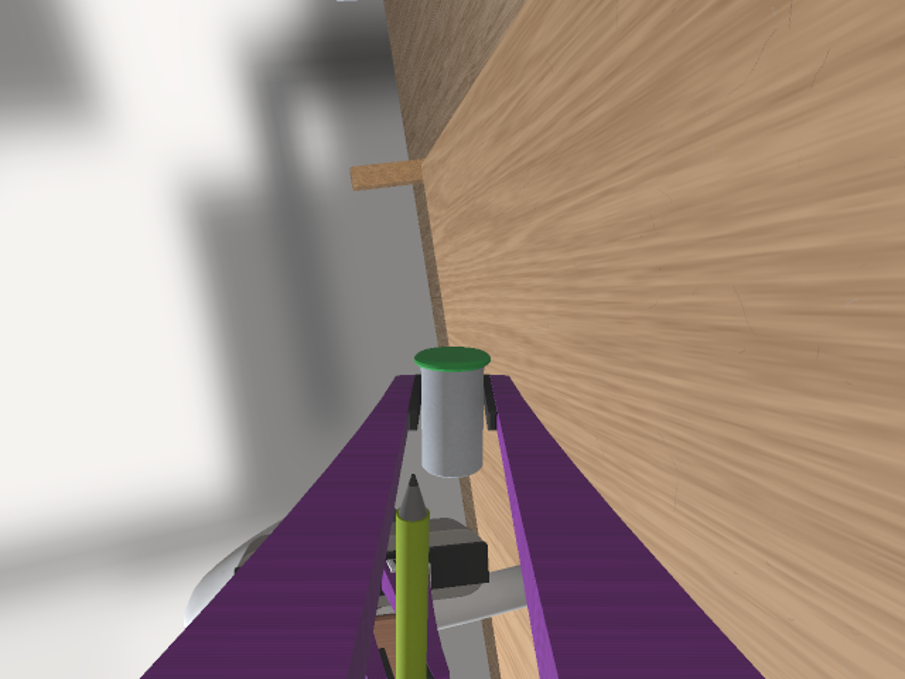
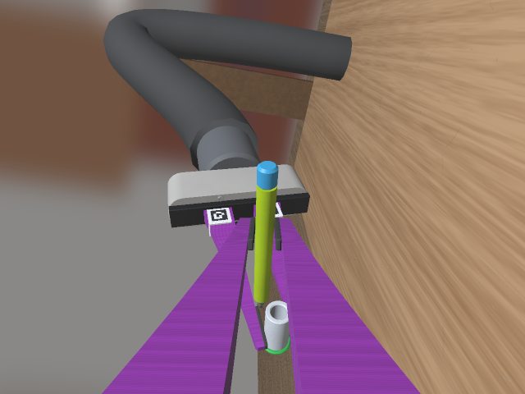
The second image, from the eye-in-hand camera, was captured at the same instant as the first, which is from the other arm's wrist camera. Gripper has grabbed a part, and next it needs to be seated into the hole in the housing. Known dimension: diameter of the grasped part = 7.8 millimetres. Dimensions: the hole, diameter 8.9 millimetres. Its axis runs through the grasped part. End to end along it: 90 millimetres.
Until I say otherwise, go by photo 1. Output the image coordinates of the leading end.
(413, 474)
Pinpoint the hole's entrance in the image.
(452, 465)
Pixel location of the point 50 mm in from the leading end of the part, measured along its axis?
(411, 651)
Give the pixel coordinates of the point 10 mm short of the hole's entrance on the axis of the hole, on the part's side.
(452, 503)
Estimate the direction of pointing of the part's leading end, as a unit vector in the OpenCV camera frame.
[0.03, -0.96, -0.27]
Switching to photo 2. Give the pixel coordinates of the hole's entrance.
(279, 311)
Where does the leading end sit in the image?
(260, 307)
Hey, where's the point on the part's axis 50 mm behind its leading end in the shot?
(264, 242)
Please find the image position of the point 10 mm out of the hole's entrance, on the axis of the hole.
(280, 299)
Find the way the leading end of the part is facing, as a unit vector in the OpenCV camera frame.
[-0.03, 0.78, 0.63]
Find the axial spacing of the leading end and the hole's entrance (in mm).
0.4 mm
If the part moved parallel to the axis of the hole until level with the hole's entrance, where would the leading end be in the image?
(260, 307)
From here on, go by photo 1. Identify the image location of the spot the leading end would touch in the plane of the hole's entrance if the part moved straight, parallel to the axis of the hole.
(413, 472)
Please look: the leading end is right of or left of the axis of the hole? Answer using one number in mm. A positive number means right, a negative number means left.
-9.1
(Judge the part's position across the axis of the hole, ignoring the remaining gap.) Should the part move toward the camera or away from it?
away
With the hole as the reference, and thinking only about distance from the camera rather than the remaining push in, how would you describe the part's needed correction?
Further from the camera
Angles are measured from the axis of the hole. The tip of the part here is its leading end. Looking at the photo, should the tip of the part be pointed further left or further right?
It should be pointed further left.
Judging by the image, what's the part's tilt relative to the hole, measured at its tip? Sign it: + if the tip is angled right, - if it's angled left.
2°
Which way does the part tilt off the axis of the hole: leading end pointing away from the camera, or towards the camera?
towards
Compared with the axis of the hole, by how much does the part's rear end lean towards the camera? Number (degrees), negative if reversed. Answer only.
-4
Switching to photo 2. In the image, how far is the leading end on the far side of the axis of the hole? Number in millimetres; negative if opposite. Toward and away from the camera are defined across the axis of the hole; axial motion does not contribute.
1.0
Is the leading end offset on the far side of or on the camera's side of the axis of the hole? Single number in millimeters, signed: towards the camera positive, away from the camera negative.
-1.0
